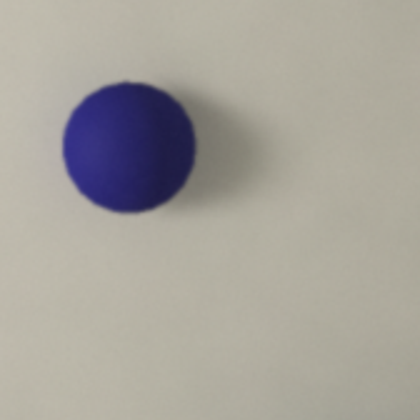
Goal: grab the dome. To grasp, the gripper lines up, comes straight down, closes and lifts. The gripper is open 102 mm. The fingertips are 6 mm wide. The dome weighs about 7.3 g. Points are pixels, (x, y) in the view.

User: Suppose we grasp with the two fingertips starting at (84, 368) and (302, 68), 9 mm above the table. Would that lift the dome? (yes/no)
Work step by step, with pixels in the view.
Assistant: Way in: clear.
Between the pads: nothing. They close 5 mm to the side of it.
Answer: no
